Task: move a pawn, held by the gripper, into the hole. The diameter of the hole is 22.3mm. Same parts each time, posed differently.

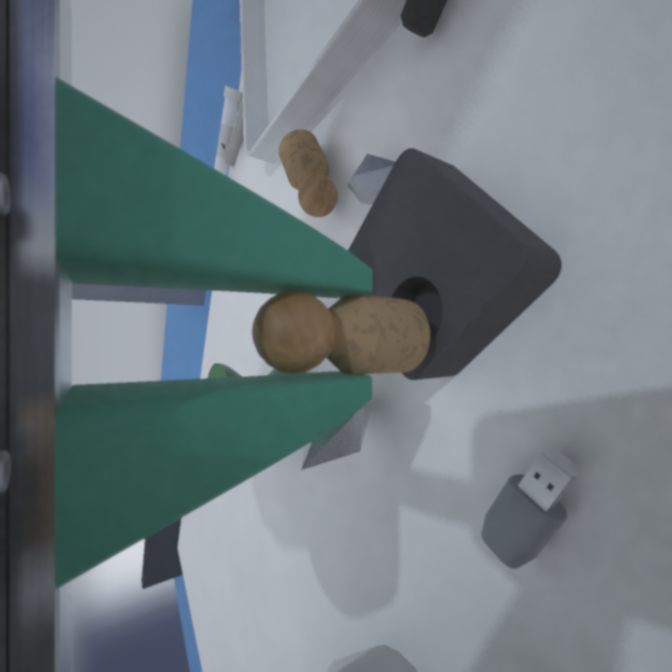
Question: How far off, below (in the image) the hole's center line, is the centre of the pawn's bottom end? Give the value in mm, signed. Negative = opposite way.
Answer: 7.1

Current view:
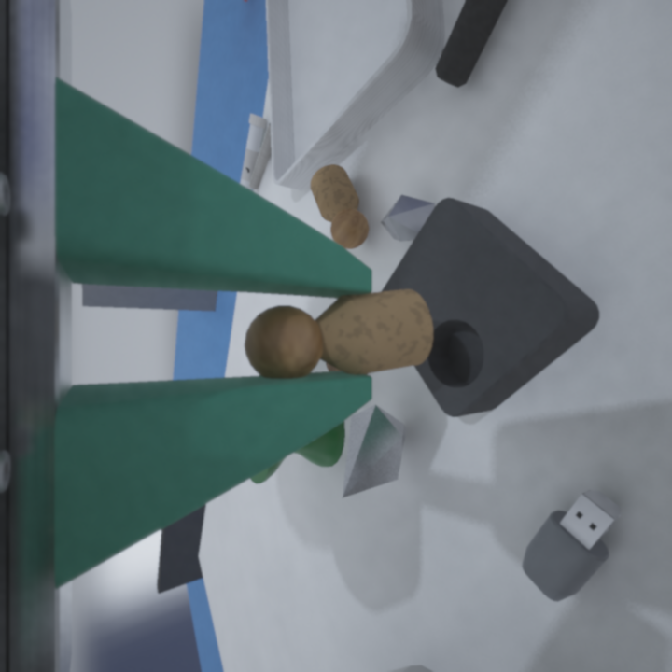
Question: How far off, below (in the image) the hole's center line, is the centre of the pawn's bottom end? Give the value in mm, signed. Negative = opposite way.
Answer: -8.2

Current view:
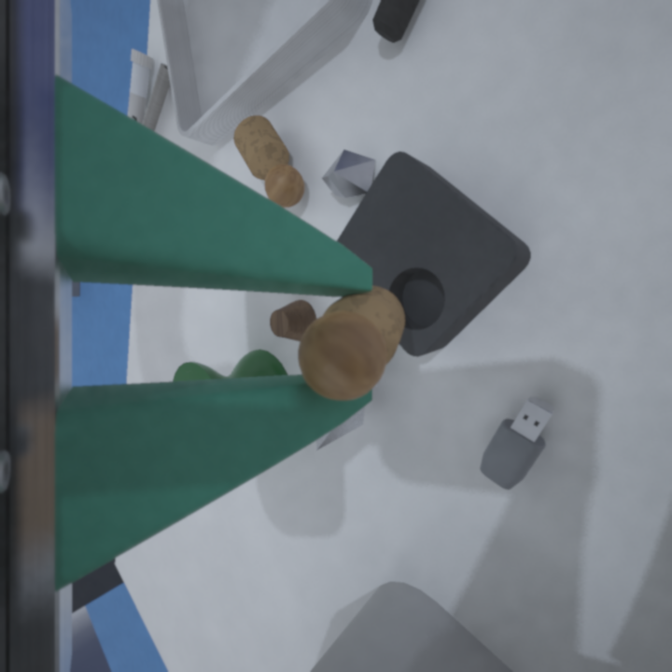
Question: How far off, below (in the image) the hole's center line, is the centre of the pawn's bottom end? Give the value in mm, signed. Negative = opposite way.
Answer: 5.2

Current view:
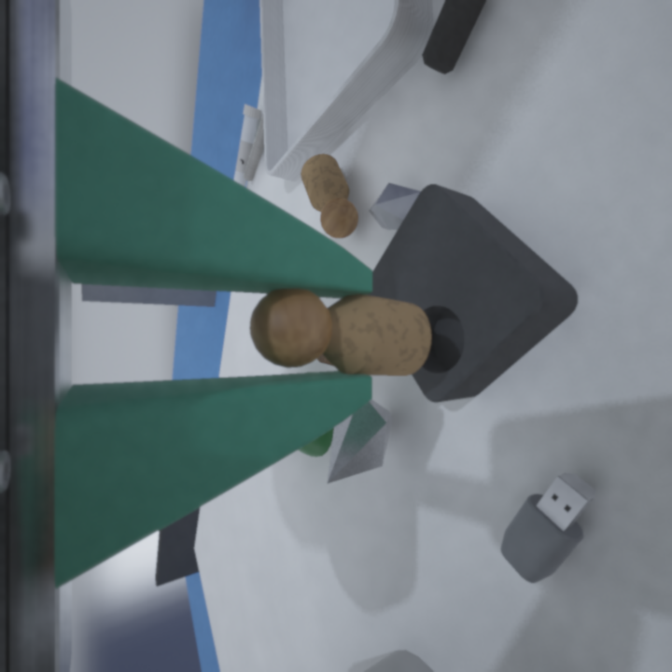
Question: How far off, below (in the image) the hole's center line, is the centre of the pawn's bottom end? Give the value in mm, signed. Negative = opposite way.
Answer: -0.1

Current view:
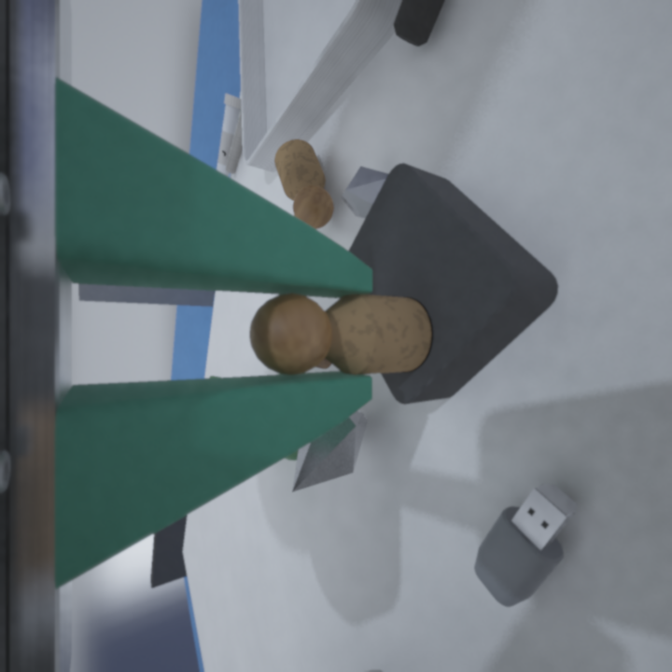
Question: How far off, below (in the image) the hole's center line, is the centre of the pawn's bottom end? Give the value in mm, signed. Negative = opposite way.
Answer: 0.0

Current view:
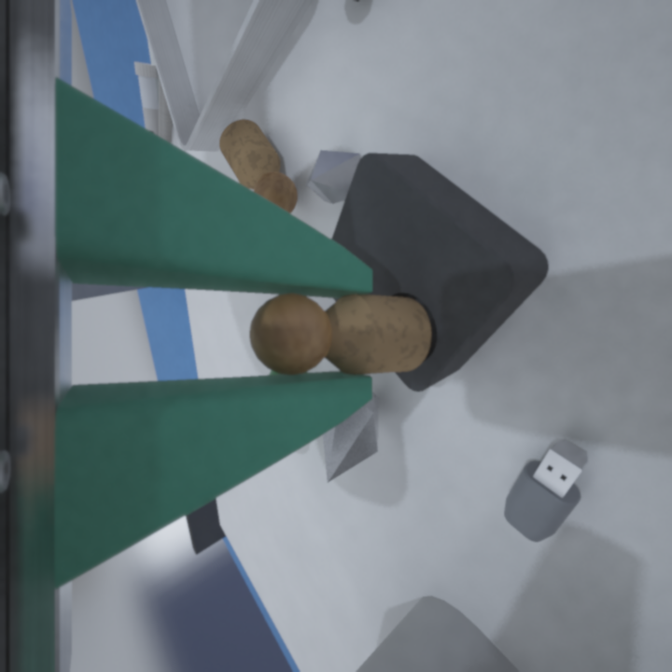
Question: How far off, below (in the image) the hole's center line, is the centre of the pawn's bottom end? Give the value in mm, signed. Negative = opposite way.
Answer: 1.4
